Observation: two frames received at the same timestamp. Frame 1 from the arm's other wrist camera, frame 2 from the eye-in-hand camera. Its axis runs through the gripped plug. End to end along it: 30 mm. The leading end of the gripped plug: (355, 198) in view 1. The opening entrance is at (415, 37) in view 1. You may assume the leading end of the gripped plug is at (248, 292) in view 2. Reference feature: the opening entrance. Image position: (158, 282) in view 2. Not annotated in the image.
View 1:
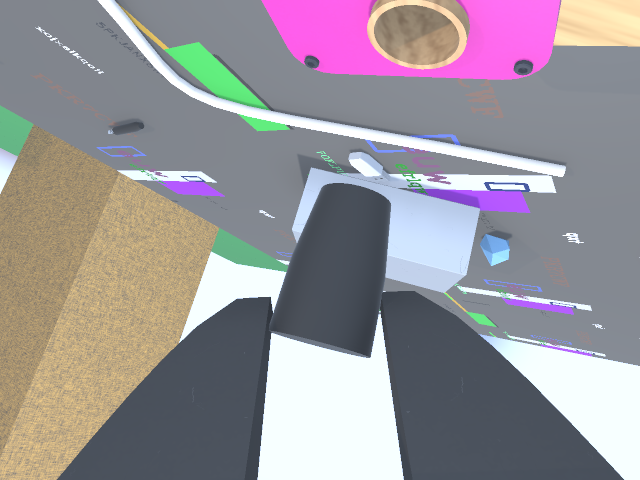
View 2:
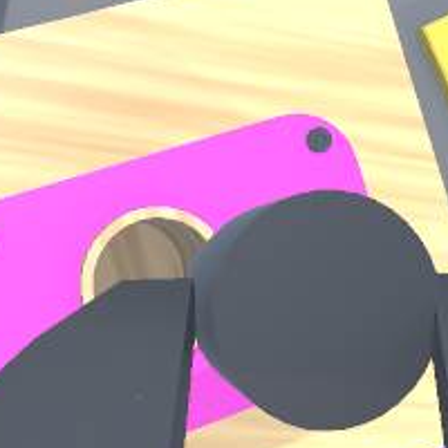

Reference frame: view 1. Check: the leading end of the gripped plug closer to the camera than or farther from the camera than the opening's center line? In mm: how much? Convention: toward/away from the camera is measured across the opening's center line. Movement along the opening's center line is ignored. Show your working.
Tip at (355, 198), opening at (415, 37)
Gap along the axis ≈ 40.6 mm
Pushed straight in, it lands at (401, 34)
Its miss has a component of 1.0 px farther from the camera
Scale that way ≈ 3.03 px/mm
Offset = 1.0 / 3.03 = 0.3 mm
Final answer: farther, 0.3 mm

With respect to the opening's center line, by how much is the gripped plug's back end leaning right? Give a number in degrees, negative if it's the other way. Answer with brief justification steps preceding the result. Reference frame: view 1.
Tip at (355, 198)
30 mm back along its center line: (318, 343)
If it were straight, that would be at (315, 342)
The difference has a component of 3.7 px right
At about 5.27 px/mm, that's 3.7 / 5.27 = 0.7 mm
Its back end leans asin(0.7 / 30) = 1° that way, so its tip points left
Final answer: 1
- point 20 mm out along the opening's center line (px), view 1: (394, 114)
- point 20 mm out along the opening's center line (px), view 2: (184, 287)
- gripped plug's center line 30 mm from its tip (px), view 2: (330, 308)
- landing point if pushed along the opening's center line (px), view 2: (179, 280)
